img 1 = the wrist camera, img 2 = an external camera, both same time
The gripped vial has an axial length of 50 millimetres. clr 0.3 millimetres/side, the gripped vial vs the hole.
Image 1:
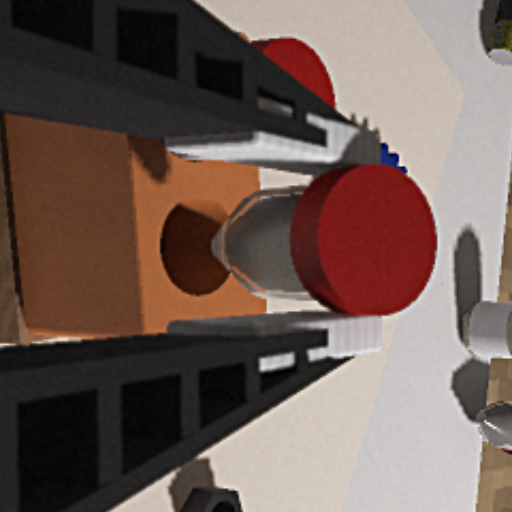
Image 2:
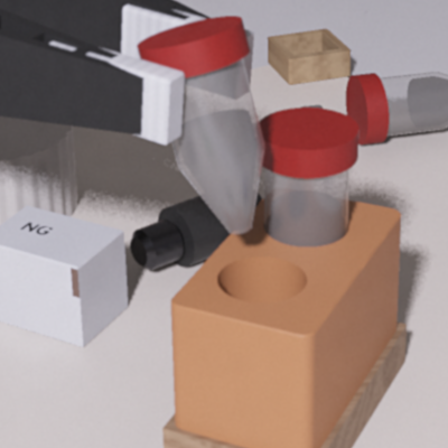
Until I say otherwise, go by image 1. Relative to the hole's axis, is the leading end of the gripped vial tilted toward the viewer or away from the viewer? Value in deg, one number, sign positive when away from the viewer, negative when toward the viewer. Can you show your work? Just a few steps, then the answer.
Leading end at [222, 246]
30 mm back along its center line: [311, 242]
If it were straight, that would be at [344, 249]
The difference has a component of 28.5 px toward the viewer
At about 3.38 px/mm, that's 28.5 / 3.38 = 8.4 mm
Its tail end leans asin(8.4 / 30) = 16° that way, so its leading end points away from the viewer
Final answer: 16

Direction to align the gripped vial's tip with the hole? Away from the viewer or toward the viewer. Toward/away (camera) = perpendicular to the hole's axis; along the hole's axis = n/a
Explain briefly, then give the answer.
Image 1: leading end at [222, 246], hole at [200, 245]
Image 2: leading end at [240, 230], hole at [261, 279]
Let g be the gap along the axis, d the offset away from image 1's camera, and s the offset downward in image 1
s ≈ -0.1 mm
In image 1 it looks 4.3 mm out along the axis: 0.71 g + 0.71 d = 4.3
In image 2 it looks 11.7 mm out along the axis: 0.86 g - 0.25 d - 0.45 s = 11.7
Solving: g = 11.9 mm, d = -5.8 mm
Final answer: away

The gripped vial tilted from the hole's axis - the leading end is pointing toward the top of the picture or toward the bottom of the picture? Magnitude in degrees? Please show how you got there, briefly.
Leading end at [222, 246]
30 mm back along its center line: [311, 242]
If it were straight, that would be at [344, 249]
The difference has a component of 5.4 px toward the top of the picture
At about 5.42 px/mm, that's 5.4 / 5.42 = 1.0 mm
Its tail end leans asin(1.0 / 30) = 2° that way, so its leading end points toward the bottom of the picture
Final answer: 2° down

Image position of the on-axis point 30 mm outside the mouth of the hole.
[313, 248]

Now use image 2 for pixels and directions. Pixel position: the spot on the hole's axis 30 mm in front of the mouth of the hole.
[261, 167]

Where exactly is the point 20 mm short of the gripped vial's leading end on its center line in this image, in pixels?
[220, 151]

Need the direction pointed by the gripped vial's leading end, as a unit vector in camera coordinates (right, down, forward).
[0.26, 0.94, 0.23]

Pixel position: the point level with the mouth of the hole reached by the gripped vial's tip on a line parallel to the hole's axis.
[241, 273]

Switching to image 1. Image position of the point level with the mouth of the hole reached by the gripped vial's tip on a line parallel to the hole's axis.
[179, 245]
